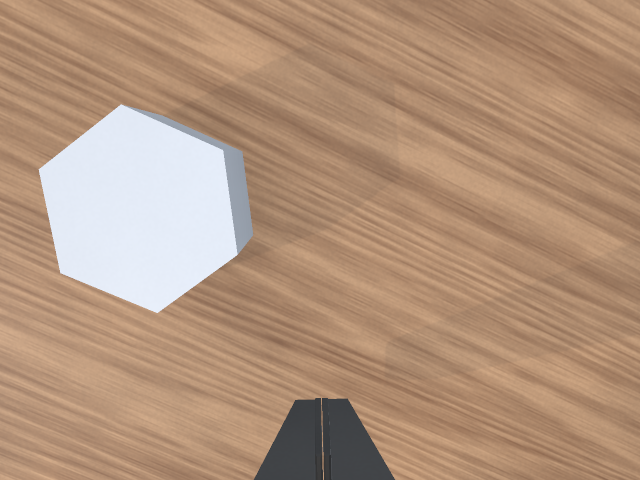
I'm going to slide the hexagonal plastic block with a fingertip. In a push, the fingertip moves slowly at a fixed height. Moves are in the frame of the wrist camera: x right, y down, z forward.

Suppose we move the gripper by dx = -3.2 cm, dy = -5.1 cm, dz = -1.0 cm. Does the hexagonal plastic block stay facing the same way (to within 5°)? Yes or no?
No

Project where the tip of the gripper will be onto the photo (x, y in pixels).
(172, 196)

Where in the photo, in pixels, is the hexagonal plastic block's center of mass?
(159, 206)
